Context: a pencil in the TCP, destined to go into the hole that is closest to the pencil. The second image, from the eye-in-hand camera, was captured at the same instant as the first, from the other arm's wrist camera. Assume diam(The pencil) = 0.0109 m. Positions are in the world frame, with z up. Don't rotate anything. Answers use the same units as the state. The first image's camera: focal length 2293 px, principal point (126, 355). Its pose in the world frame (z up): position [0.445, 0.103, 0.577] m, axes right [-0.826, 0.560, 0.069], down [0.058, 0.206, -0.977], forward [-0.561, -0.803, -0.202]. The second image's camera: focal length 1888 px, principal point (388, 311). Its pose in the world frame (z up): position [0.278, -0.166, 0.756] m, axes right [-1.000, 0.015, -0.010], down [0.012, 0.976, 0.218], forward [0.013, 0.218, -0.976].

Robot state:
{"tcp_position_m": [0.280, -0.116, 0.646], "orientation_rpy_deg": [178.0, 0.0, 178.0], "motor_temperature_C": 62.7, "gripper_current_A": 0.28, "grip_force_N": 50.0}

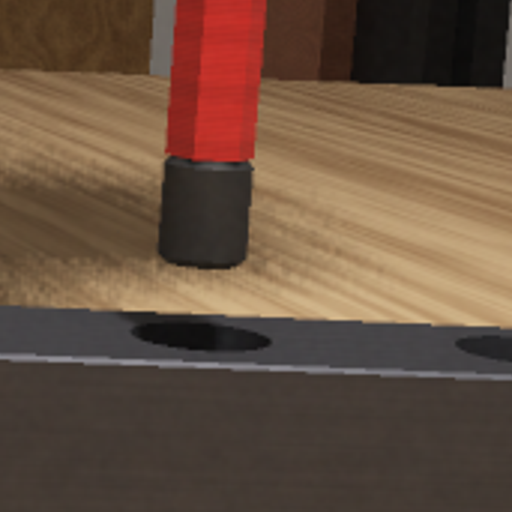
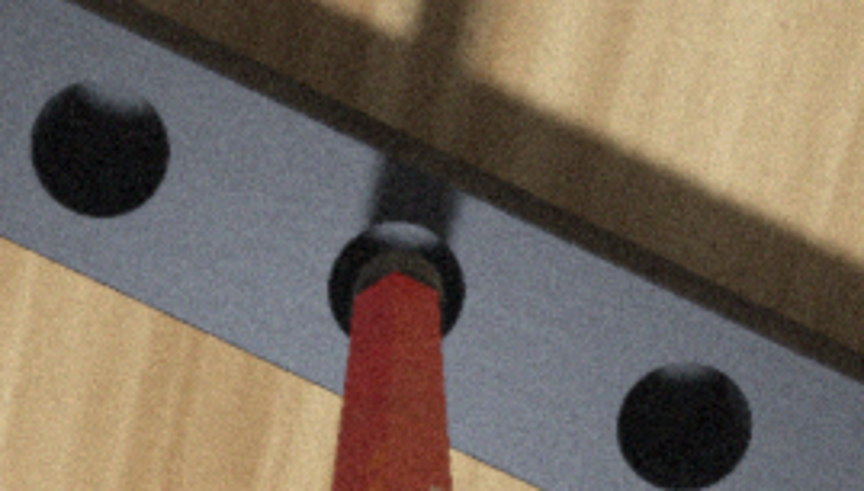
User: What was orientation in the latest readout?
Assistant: [178.0, 0.0, 178.0]
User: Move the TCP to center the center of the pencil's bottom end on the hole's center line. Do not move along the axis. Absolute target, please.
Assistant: [0.280, -0.114, 0.646]
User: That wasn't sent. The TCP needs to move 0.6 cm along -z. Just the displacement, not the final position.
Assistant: [0.000, 0.000, -0.006]
